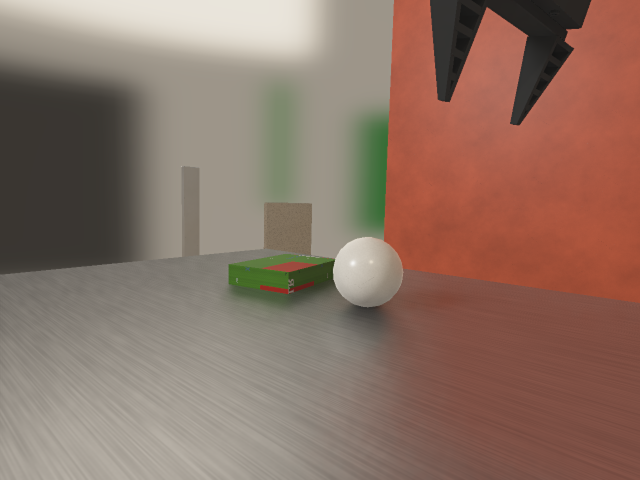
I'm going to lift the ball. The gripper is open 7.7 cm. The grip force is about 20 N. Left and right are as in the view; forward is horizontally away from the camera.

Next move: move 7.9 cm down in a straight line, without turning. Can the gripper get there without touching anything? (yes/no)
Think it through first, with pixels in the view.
Path of the gripper's tip: (483, 114) to (474, 249)
Height above the table: 12.3 cm to 4.4 cm
Nothing is in the way.
Answer: yes
